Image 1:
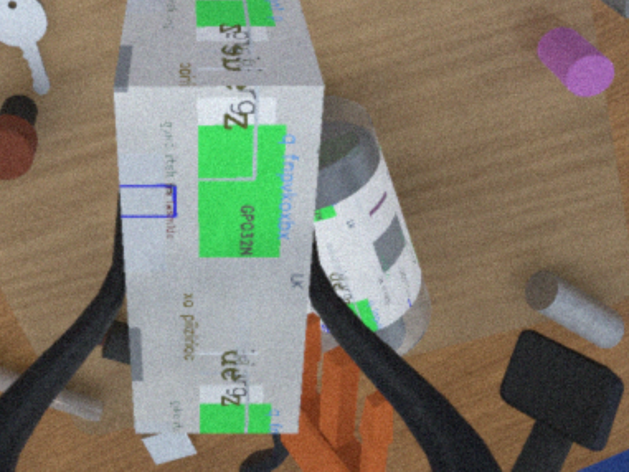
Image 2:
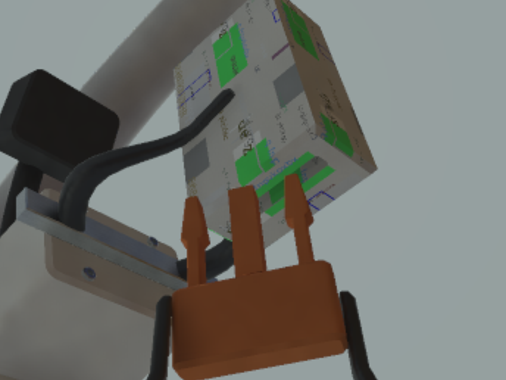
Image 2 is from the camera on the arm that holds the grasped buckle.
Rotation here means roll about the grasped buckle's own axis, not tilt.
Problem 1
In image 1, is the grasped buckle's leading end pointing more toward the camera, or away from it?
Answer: Toward
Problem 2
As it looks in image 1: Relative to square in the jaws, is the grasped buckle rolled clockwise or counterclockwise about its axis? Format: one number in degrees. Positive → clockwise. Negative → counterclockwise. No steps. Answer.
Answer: 14
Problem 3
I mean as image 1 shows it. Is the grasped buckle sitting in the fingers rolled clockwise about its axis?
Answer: Yes
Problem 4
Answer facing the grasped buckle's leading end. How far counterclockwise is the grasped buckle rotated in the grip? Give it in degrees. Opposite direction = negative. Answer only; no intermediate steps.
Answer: -14
